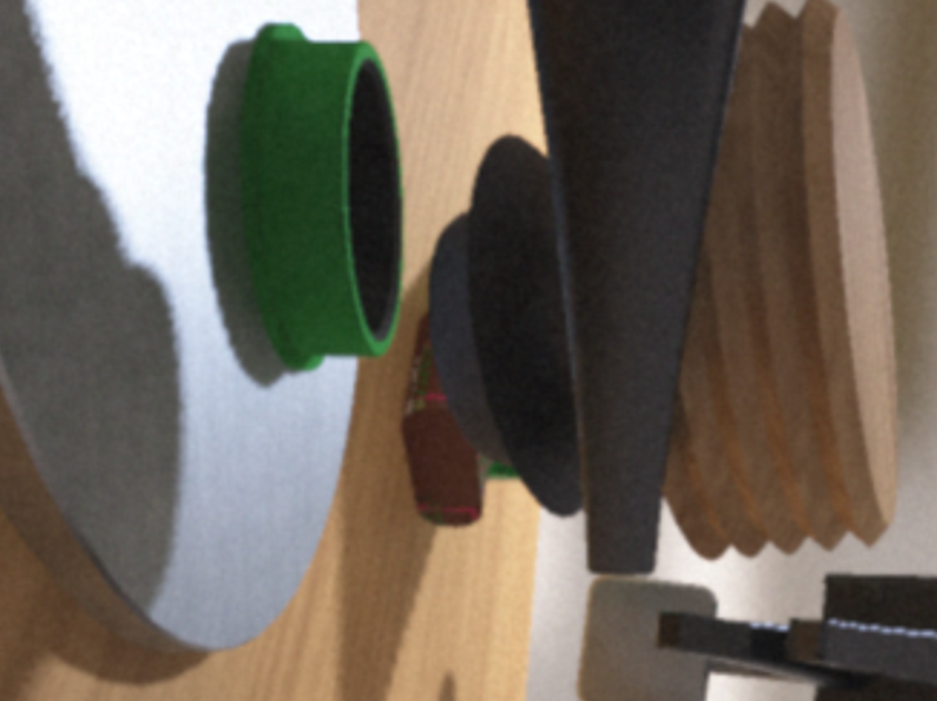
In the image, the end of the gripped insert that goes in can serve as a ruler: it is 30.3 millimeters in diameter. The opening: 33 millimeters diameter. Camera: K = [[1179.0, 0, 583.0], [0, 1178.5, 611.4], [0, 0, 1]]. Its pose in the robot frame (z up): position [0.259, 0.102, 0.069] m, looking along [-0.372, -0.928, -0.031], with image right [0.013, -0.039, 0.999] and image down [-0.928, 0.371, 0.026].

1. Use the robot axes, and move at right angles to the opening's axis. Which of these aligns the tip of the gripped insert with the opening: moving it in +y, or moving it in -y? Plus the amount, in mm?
-y, 16.8 mm
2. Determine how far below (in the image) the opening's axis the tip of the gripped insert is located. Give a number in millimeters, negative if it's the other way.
16.3
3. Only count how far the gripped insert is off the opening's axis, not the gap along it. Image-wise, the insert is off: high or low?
Low
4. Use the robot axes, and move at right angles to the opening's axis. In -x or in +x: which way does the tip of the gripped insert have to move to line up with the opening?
+x
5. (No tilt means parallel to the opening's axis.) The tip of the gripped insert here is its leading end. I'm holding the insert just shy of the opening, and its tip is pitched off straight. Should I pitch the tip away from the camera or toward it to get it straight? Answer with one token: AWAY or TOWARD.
TOWARD
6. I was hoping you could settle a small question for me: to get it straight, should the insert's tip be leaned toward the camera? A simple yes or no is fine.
Yes
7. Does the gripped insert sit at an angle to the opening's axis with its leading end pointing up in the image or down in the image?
down
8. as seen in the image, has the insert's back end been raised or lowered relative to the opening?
it's been raised.
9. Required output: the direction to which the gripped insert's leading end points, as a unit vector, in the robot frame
[-0.20, -0.25, -0.95]
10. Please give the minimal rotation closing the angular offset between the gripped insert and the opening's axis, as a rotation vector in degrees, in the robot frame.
[15, -12, 0]
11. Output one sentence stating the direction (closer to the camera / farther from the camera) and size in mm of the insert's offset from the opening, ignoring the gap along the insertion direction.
The insert is 15.3 mm closer to the camera.
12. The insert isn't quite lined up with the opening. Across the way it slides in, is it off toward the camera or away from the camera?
toward
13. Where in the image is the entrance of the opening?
[377, 205]
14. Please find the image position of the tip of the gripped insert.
[482, 342]
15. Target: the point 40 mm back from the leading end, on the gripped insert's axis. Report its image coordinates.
[814, 288]
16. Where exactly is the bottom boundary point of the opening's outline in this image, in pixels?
[381, 334]
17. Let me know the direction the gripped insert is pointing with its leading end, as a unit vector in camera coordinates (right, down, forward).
[-0.94, 0.07, 0.34]
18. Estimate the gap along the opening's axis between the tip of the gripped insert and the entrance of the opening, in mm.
15.5 mm
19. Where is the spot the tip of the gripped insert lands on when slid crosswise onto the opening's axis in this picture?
[496, 207]
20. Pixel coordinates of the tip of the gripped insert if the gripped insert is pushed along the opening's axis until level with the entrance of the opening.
[355, 339]
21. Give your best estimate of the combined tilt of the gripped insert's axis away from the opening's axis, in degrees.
18.8°
